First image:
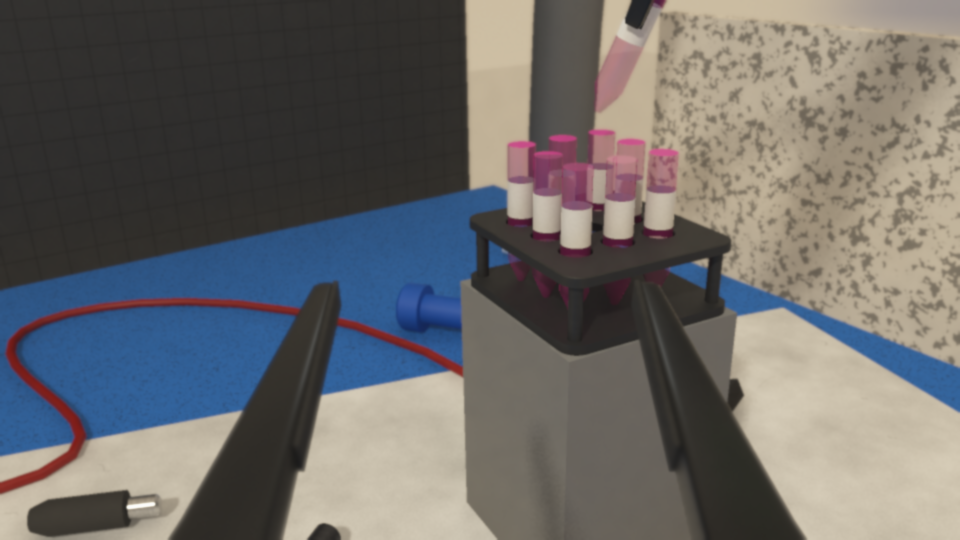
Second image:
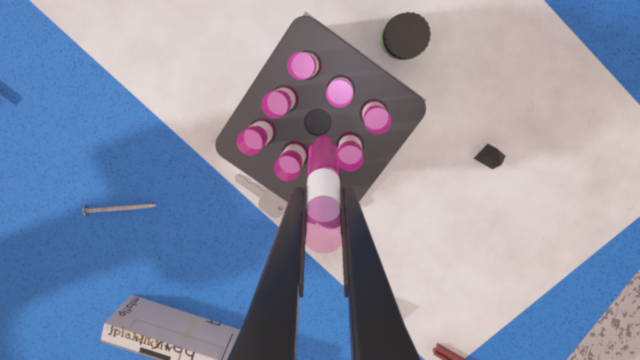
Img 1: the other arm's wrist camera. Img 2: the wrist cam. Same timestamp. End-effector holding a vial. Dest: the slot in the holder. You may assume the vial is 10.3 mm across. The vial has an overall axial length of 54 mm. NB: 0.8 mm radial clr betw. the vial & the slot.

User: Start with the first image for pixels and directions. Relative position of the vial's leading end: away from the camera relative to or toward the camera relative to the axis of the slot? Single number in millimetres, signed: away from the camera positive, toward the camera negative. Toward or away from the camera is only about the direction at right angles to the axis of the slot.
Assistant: 4
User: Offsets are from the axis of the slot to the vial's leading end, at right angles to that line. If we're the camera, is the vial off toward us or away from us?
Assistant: away from us
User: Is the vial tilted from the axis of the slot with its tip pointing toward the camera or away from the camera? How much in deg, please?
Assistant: away, 5°
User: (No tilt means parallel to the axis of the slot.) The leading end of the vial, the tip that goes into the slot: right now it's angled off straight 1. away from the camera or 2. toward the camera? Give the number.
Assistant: 1
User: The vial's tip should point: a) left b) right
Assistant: b
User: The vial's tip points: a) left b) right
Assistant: a
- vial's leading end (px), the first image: (597, 111)
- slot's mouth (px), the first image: (588, 226)
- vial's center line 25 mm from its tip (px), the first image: (627, 46)
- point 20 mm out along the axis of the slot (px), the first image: (590, 175)
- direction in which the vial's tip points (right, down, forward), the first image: [-0.35, 0.81, 0.47]
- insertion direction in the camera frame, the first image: [0.02, 0.92, 0.38]
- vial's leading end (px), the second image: (323, 138)
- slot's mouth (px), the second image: (317, 122)
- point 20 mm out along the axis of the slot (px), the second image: (314, 128)
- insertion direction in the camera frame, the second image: [0.06, -0.24, 0.97]
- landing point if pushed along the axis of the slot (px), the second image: (328, 123)
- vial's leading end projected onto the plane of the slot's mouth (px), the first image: (593, 222)
